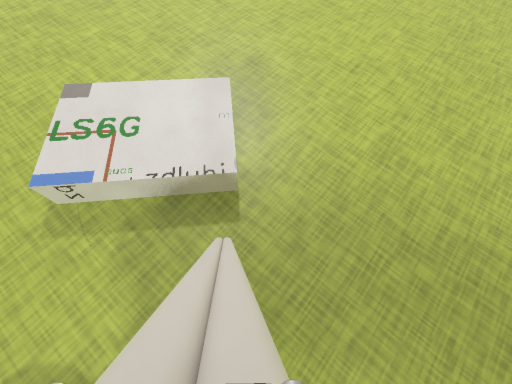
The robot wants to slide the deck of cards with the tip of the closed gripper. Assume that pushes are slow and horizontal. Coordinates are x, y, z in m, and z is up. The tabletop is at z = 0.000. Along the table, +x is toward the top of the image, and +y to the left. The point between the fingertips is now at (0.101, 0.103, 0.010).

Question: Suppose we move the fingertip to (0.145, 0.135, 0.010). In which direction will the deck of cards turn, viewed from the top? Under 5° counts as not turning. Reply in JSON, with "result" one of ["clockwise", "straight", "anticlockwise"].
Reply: {"result": "straight"}

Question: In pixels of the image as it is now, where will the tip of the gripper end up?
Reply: (165, 163)

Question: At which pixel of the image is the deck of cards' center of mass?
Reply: (149, 135)

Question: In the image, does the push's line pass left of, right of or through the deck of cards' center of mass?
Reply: Through it
